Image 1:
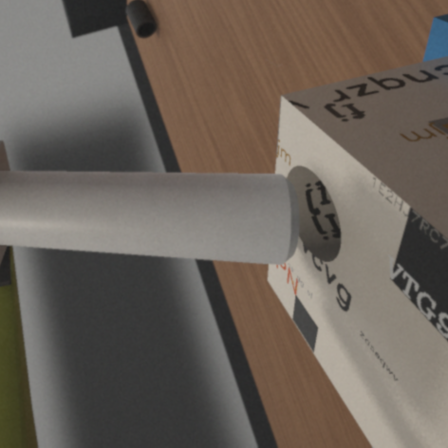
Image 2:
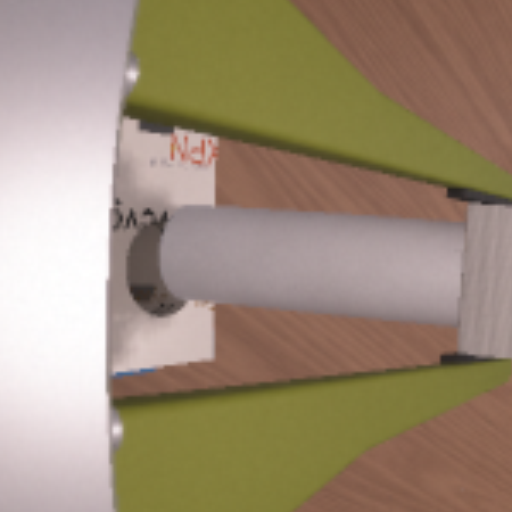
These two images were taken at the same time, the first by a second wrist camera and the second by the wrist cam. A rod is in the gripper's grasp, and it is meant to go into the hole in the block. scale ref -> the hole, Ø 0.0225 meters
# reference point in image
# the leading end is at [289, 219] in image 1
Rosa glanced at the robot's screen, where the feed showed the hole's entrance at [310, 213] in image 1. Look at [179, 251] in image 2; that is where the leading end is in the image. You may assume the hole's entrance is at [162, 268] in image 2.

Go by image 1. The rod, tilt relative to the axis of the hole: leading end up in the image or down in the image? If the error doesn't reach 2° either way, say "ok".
down

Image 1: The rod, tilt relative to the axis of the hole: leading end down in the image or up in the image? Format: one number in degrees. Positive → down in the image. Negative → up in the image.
15

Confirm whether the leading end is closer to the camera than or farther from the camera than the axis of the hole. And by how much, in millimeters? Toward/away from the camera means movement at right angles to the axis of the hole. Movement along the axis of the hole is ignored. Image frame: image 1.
4.8 mm farther

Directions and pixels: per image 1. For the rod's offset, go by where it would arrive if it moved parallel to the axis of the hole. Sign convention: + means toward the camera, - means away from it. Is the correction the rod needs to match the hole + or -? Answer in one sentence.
The correction is +.

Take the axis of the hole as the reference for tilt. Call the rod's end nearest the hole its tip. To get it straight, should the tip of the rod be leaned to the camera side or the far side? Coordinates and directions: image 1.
Lean it 9° to the far side.

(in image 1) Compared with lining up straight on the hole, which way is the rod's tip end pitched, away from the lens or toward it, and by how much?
Toward the lens, 9°
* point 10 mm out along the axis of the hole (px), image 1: [264, 222]
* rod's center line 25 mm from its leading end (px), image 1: [177, 214]
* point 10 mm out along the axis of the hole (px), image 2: [188, 268]
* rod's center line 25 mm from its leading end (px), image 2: [269, 258]
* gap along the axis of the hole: 2.8 mm
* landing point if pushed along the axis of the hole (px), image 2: [172, 251]
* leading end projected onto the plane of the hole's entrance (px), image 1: [302, 217]
